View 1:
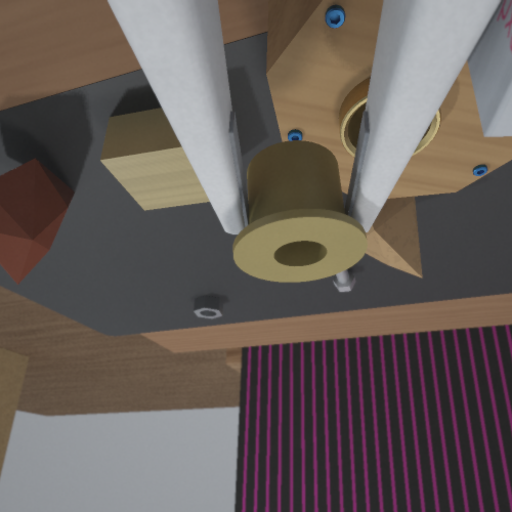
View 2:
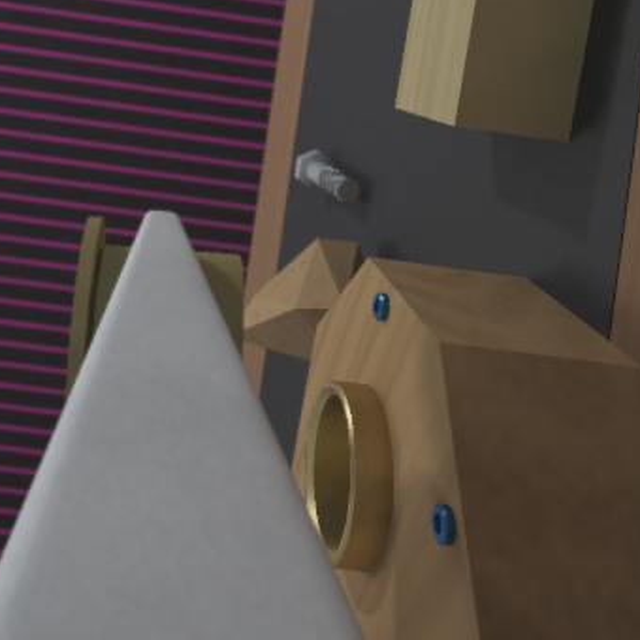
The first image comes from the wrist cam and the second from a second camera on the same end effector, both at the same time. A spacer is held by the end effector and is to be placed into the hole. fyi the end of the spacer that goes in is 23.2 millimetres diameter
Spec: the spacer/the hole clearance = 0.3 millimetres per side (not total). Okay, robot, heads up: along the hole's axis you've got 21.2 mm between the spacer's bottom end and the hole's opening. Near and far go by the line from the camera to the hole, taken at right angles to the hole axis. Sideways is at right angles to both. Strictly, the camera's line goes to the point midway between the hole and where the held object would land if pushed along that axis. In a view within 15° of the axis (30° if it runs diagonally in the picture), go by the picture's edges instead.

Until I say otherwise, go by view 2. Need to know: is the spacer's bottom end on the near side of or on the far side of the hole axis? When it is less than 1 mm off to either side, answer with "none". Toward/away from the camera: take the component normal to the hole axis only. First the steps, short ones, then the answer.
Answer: View 2: leading end at (234, 334), hole at (326, 469)
View 1: leading end at (292, 173), hole at (389, 130)
Let g be the gap along the axis, d the offset away from view 2's camera, and s the offset downward in view 2
s ≈ -18.1 mm
In view 2 it looks 13.8 mm out along the axis: 0.96 g + 0.28 d + 0.02 s = 13.8
In view 1 it looks 5.2 mm out along the axis: 0.72 g + 0.65 d - 0.24 s = 5.2
Solving: g = 21.2 mm, d = -22.2 mm
Answer: Near side
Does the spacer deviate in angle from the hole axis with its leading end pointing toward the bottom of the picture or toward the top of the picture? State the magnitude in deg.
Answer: Up, 3°
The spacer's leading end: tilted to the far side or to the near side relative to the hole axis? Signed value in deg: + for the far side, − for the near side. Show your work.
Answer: If it were straight, the spacer would be seen about 80° from end-on
It's seen about 84° from end-on
Its tail end leans 84 - 80 = 4° to the far side, so its leading end points to the near side
Answer: -4
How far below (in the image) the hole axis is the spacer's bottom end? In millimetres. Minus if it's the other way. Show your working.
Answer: Leading end at (234, 334), hole at (326, 469)
Gap along the axis ≈ 21.2 mm
Pushed straight in, it lands at (373, 351)
Its miss has a component of 122.2 px toward the top of the picture
Scale that way ≈ 6.75 px/mm
Offset = 122.2 / 6.75 = 18.1 mm
Answer: -18.1
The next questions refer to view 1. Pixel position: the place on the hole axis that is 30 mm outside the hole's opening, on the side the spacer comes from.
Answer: (399, 218)
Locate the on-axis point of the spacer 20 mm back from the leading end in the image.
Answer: (299, 242)
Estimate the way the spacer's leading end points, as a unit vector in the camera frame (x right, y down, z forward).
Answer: [-0.08, -0.93, 0.35]
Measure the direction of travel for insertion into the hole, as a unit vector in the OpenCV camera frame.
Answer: [0.00, -0.92, 0.38]
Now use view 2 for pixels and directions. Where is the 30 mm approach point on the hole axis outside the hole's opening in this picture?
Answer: (150, 447)
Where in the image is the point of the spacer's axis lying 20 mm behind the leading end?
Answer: (101, 323)
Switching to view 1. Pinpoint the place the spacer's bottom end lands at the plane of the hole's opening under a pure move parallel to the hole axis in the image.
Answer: (292, 110)
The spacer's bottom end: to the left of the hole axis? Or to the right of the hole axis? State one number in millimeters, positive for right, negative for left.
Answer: -26.4
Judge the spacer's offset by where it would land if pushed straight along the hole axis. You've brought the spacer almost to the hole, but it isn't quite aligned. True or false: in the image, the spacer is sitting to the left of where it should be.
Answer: True
